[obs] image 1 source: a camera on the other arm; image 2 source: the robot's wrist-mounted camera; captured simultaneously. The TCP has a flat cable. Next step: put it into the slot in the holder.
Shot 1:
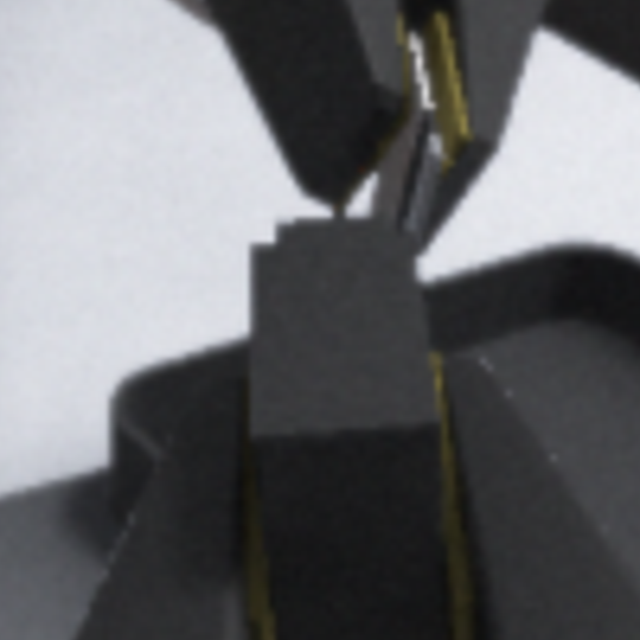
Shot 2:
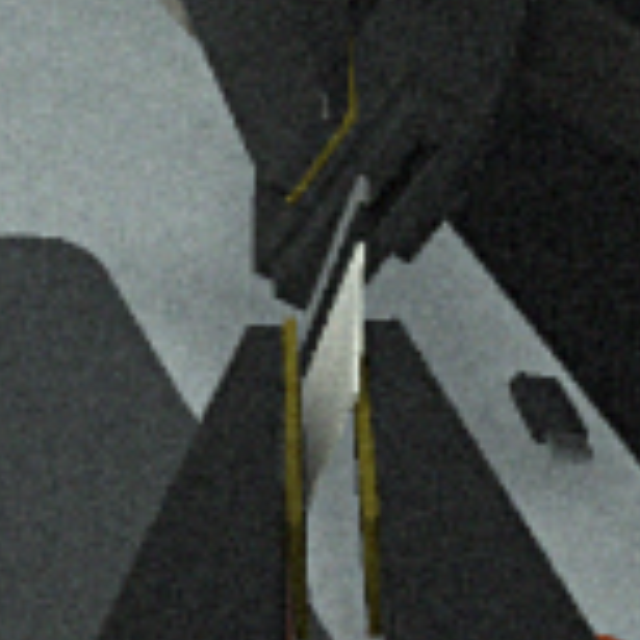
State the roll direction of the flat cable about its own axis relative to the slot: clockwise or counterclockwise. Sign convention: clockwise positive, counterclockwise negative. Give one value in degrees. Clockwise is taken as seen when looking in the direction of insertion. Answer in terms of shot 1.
-16
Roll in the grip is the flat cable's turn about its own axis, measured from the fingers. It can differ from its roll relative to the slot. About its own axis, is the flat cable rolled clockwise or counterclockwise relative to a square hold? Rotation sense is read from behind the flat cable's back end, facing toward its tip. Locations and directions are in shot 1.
clockwise
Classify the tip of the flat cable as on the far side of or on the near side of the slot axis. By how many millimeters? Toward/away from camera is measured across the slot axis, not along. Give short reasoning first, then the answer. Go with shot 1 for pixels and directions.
Shot 1: tip at (409, 269), slot at (342, 375)
Shot 2: tip at (332, 257), slot at (372, 220)
Let g be the gap along the axis, d the offset away from shot 1's camera, and s the offset to the right in shot 1
s ≈ 5.5 mm
In shot 1 it looks 7.4 mm out along the axis: 0.56 g - 0.83 d + 0.03 s = 7.4
In shot 2 it looks 2.9 mm out along the axis: 0.5 g + 0.65 d - 0.57 s = 2.9
Solving: g = 12.5 mm, d = -0.3 mm
Answer: 0.3 mm to the near side
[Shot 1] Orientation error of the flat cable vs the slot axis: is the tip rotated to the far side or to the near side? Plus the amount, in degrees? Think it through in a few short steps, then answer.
Tip at (409, 269)
20 mm back along its center line: (394, 171)
If it were straight, that would be at (392, 146)
The difference has a component of 23.9 px to the far side
At about 10.63 px/mm, that's 23.9 / 10.63 = 2.2 mm
Its back end leans asin(2.2 / 20) = 6° that way, so its tip points to the near side
Answer: 6° to the near side
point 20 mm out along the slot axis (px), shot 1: (331, 232)
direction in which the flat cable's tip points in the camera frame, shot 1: [0.06, 0.52, -0.85]
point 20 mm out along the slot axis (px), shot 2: (384, 334)
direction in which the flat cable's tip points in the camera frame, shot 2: [0.00, -0.67, 0.74]
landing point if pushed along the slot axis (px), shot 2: (328, 190)
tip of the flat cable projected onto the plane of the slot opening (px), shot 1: (421, 362)
